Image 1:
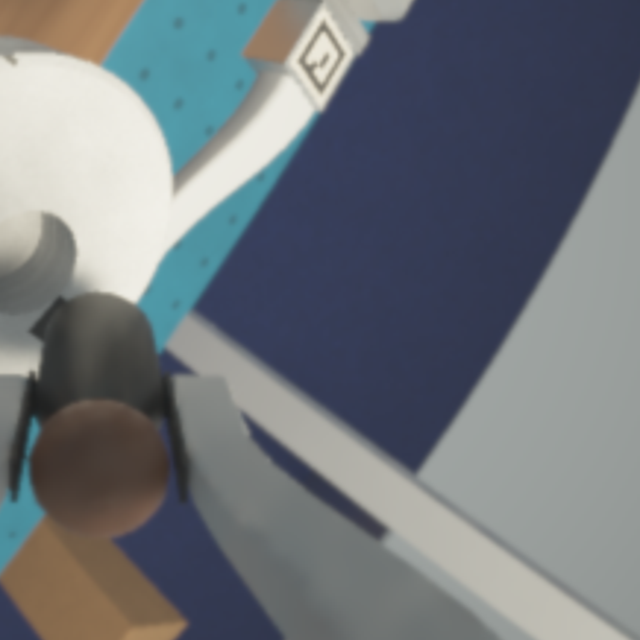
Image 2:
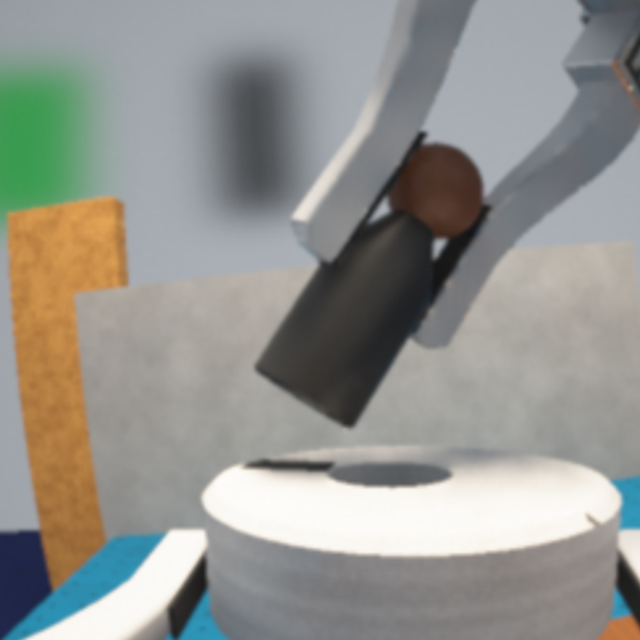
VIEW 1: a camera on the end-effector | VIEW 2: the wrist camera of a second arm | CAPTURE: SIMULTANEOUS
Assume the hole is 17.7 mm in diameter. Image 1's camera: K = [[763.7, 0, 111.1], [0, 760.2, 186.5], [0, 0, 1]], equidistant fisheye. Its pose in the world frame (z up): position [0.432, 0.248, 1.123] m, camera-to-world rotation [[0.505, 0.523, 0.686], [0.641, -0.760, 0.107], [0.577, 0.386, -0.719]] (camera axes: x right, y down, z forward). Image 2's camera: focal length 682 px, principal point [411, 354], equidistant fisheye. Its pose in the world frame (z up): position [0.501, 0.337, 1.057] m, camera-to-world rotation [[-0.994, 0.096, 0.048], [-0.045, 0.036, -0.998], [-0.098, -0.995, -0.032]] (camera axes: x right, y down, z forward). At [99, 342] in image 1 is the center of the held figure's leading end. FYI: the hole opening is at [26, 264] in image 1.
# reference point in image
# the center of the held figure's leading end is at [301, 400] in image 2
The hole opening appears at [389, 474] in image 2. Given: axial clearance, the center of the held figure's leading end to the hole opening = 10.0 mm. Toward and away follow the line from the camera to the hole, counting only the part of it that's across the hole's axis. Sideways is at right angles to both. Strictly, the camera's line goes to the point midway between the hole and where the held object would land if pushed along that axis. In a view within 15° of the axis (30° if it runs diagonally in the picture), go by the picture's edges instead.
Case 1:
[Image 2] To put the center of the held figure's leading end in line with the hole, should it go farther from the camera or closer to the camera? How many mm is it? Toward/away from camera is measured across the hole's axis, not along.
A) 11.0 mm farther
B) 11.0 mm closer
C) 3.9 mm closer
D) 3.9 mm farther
C
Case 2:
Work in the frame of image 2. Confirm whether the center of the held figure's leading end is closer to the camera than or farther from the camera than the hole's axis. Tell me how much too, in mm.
Farther, 3.9 mm
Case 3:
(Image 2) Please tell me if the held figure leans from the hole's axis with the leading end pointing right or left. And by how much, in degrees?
Left, 32°
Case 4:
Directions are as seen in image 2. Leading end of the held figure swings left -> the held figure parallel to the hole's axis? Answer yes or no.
No
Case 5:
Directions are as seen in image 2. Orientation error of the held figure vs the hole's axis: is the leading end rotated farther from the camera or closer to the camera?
Closer
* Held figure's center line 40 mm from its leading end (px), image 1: [98, 479]
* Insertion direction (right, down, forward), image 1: [-0.52, -0.34, 0.79]
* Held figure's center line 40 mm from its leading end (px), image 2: [442, 180]
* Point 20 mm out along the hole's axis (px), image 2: [390, 331]
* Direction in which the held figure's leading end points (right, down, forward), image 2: [-0.51, 0.84, -0.17]
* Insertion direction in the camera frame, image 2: [0.00, 1.00, 0.03]
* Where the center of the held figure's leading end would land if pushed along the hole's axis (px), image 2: [302, 469]
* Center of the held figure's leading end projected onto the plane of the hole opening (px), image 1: [68, 312]
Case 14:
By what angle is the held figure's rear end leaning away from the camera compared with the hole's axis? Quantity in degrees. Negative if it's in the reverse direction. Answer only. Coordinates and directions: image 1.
-30
